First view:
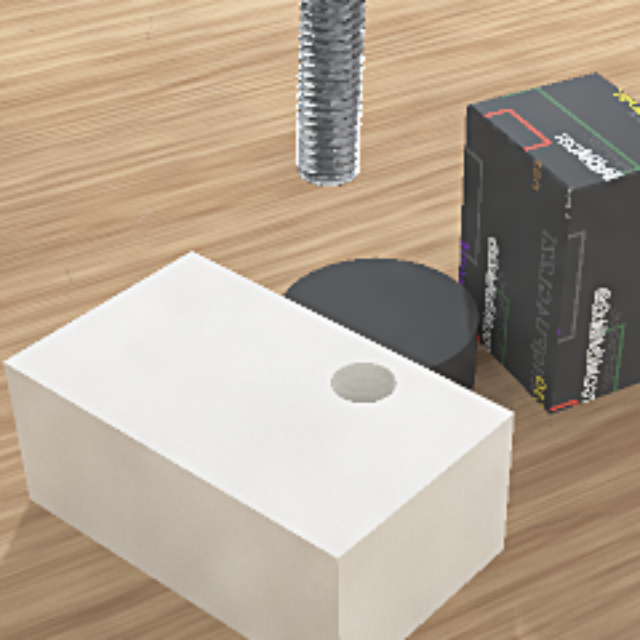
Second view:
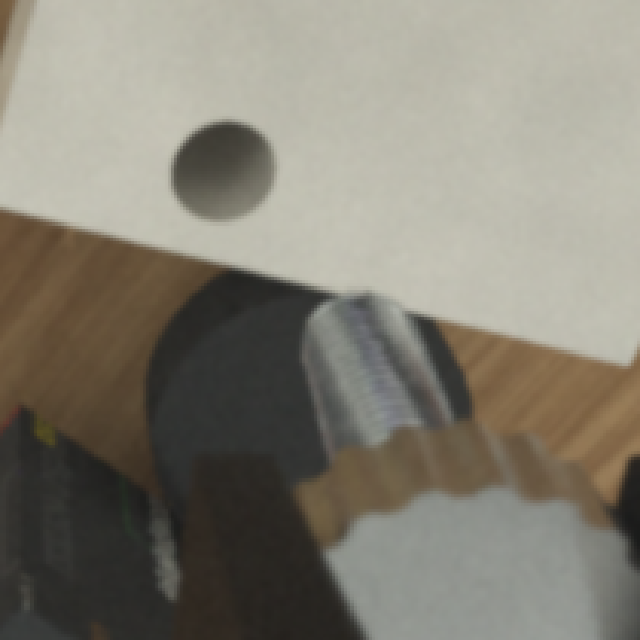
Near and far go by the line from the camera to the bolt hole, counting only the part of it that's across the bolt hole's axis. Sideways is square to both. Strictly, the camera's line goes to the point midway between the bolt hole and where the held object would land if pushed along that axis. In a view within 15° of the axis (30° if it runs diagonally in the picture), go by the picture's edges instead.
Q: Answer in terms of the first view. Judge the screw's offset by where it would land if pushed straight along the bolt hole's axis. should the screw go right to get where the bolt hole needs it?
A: yes

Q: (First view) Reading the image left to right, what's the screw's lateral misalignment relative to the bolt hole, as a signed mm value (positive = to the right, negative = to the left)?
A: -6.6 mm

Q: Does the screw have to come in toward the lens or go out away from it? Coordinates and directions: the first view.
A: in

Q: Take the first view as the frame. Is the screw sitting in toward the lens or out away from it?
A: out

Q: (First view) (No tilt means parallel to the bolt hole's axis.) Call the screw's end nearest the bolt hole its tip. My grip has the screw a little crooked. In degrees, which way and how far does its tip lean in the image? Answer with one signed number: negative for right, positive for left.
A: 3°

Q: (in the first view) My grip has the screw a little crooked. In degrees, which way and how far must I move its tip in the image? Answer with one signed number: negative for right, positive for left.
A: -3°

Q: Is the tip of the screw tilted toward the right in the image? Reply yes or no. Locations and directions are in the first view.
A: no
